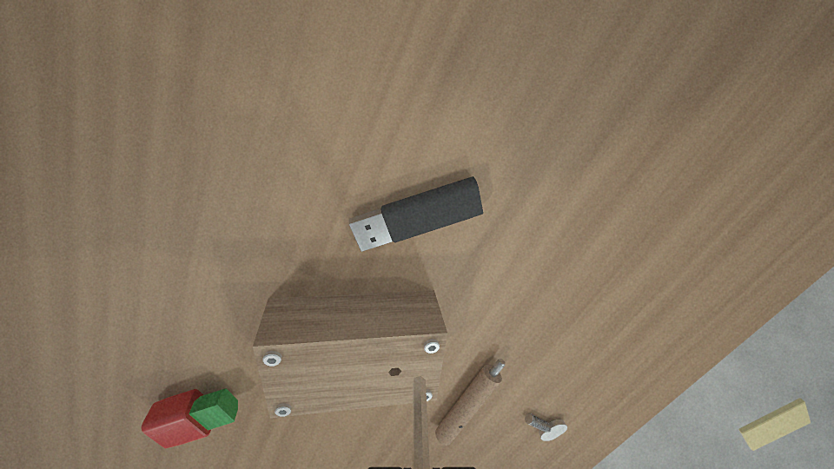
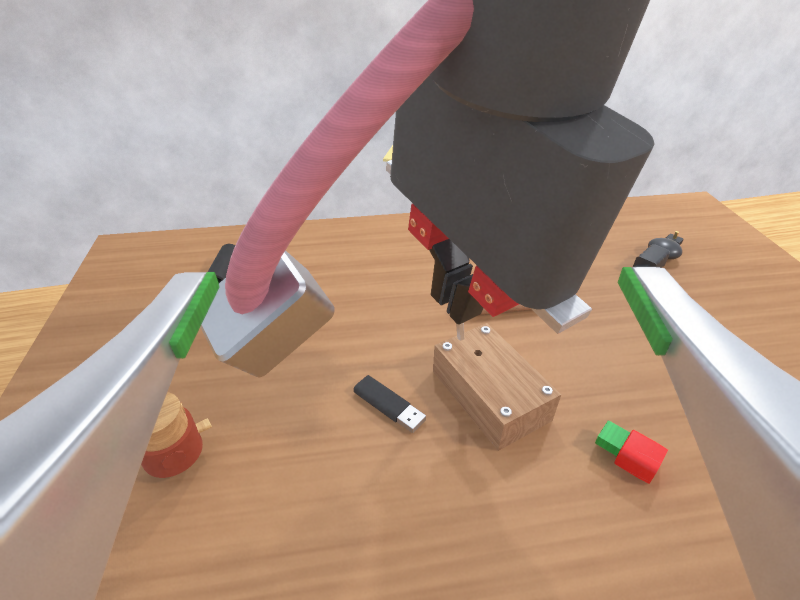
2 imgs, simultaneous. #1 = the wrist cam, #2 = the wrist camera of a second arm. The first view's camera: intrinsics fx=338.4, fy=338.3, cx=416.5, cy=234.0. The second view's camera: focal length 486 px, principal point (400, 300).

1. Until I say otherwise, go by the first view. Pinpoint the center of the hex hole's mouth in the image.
(394, 371)

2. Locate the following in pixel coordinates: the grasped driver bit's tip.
(419, 380)

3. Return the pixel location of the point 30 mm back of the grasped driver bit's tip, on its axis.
(420, 460)

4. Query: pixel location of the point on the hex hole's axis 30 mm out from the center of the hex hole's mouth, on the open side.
(405, 455)

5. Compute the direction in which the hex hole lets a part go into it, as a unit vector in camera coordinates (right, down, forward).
[-0.16, -0.51, 0.85]

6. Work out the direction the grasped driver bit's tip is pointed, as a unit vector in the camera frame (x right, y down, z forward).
[-0.01, -0.26, 0.97]

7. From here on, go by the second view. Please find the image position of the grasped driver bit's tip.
(461, 337)

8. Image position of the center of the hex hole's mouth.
(478, 352)

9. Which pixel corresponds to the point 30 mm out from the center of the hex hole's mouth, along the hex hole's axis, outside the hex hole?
(483, 315)

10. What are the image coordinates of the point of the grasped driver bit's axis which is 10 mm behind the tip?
(460, 328)

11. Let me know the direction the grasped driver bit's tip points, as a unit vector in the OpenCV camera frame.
[0.14, 0.55, 0.82]

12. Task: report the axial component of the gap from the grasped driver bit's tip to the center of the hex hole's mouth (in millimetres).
11 mm

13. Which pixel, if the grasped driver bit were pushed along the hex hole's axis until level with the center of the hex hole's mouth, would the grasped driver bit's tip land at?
(459, 350)

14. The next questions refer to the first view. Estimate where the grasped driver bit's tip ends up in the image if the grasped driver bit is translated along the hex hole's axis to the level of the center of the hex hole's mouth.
(414, 354)

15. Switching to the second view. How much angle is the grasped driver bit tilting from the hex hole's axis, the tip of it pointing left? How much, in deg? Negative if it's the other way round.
-5

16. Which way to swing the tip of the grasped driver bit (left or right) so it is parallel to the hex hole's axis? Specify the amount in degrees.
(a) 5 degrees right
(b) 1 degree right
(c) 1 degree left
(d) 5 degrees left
d

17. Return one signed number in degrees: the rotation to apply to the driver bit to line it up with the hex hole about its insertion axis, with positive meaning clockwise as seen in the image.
21

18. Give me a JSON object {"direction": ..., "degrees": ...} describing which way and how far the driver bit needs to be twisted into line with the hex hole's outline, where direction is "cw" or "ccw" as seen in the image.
{"direction": "cw", "degrees": 21}

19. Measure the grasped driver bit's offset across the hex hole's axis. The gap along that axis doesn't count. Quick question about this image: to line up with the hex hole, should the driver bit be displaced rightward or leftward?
It should be displaced rightward.

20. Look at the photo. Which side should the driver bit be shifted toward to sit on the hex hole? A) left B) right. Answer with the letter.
B

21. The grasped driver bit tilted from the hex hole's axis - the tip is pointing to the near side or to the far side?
far side

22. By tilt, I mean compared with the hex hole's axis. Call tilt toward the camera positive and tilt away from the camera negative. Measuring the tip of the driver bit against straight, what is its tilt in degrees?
-17°
